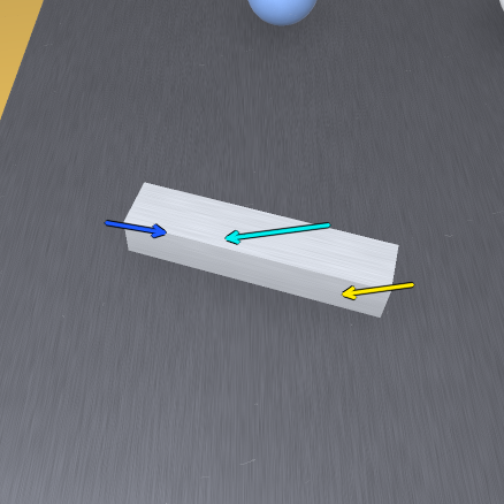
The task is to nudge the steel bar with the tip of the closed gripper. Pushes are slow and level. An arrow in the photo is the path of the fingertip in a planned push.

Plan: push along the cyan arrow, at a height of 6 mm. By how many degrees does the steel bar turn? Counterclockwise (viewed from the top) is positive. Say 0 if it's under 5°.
7
